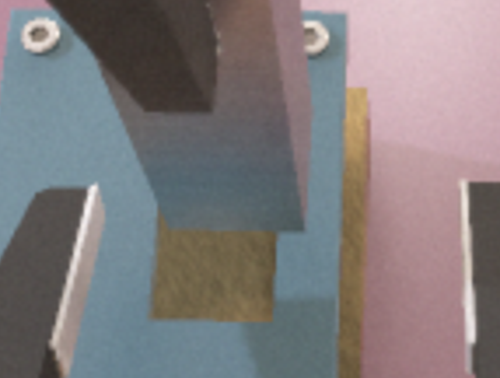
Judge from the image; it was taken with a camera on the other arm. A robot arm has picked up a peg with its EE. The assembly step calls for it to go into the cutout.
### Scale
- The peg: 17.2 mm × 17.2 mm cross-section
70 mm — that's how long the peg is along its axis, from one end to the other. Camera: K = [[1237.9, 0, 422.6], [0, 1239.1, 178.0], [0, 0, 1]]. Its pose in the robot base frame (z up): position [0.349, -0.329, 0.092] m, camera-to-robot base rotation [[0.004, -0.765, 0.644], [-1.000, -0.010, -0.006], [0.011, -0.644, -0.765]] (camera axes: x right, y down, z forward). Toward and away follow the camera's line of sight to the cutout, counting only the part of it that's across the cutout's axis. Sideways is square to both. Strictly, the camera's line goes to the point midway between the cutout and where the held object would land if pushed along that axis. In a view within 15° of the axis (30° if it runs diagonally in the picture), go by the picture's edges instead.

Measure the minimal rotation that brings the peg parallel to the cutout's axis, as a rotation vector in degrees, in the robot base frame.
[-1, -2, 0]

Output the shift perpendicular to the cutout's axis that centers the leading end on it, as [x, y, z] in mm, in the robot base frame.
[-6.2, 6.0, -2.1]

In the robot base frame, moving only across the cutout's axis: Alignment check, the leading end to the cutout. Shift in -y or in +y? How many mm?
+y, 6 mm

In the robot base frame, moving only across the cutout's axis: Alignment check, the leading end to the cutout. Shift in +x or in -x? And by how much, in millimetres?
-x, 6 mm

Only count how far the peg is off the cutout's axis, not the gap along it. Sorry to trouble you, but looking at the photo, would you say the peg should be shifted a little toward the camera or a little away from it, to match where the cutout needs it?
toward

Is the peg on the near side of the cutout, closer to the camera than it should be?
No

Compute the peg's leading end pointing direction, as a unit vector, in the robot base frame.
[0.29, 0.02, -0.96]

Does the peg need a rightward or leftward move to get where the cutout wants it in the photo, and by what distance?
Leftward, 8 mm

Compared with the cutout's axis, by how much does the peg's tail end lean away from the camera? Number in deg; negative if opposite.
1

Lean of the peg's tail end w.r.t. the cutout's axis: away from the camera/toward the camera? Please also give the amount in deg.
Away, 1°
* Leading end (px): (242, 168)
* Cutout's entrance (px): (214, 260)
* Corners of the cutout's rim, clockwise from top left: (157, 202), (279, 203), (272, 321), (147, 320)
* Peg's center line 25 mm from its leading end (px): (219, 76)
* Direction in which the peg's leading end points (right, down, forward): [-0.03, 0.39, 0.92]
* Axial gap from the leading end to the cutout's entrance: 19 mm
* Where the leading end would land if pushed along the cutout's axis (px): (259, 217)
